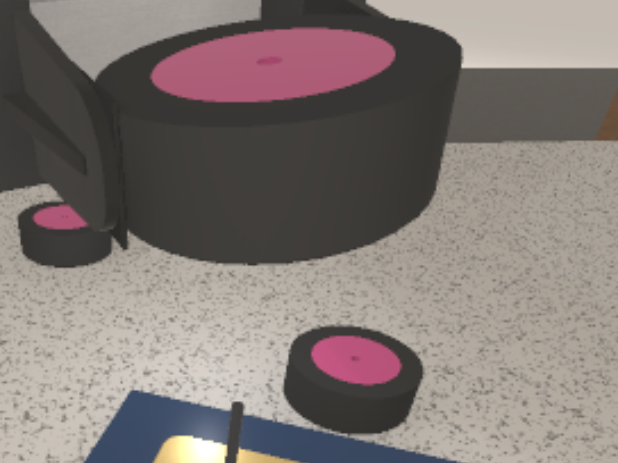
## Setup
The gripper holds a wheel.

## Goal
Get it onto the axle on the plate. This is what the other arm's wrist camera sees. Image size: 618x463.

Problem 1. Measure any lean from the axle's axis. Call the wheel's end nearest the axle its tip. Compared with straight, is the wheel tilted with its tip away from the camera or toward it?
It's tilted with its tip away from the camera.

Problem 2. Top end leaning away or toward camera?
toward

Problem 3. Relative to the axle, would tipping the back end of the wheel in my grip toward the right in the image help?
Yes

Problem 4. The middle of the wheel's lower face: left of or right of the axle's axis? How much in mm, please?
0 mm

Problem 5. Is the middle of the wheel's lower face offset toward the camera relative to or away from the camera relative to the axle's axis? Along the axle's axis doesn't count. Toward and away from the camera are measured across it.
Toward

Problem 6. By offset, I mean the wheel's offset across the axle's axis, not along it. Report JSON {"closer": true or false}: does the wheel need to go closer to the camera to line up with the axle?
{"closer": false}
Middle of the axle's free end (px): (238, 405)
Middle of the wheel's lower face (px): (268, 186)
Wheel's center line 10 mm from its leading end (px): (269, 127)
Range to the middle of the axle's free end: 15.0 cm
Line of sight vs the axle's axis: 53°
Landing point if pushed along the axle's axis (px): (238, 414)
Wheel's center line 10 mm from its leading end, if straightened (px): (276, 125)
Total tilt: 9°
